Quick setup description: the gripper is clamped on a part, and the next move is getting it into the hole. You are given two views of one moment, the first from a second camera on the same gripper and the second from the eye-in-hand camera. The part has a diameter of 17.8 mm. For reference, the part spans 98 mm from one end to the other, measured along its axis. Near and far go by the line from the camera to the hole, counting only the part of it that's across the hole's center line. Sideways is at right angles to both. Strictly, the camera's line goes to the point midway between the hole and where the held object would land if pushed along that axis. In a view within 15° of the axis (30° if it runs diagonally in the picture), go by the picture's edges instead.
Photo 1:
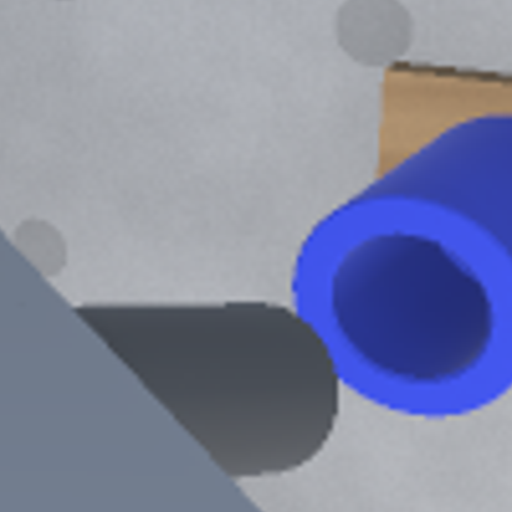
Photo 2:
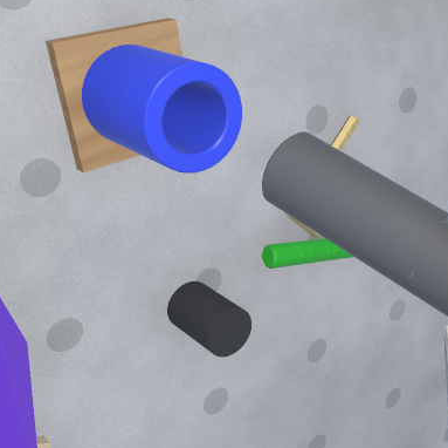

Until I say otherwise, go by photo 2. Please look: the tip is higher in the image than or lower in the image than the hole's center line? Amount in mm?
2.9 mm lower

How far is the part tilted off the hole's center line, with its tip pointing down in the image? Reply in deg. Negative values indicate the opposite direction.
-9

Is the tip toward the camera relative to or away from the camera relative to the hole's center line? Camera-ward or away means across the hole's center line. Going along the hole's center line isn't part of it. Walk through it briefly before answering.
Photo 2: tip at (286, 166), hole at (196, 119)
Photo 1: tip at (264, 387), hole at (406, 308)
Let g be the gap along the axis, d the offset away from photo 2's camera, and s the offset downward in photo 2
s ≈ 2.9 mm
In photo 2 it looks 21.6 mm out along the axis: 0.56 g + 0.83 d - 0.01 s = 21.6
In photo 1 it looks -3.2 mm across the axis (down is positive): -1.0 d - 0.08 s = -3.2
Solving: g = 34.2 mm, d = 3.0 mm
=> away

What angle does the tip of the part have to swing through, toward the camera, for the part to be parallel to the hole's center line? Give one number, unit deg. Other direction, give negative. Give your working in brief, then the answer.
If it were straight, the part would be seen about 42° from end-on
It's seen about 61° from end-on
Its back end leans 61 - 42 = 19° away from the camera, so its tip points toward the camera
=> -19
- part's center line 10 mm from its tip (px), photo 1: (205, 391)
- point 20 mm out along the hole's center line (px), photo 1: (332, 372)
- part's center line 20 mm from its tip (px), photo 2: (358, 209)
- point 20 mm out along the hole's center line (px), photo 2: (243, 136)
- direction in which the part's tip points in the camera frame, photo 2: [-0.80, -0.48, 0.36]
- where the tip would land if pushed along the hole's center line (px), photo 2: (202, 133)
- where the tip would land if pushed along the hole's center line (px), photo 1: (400, 275)
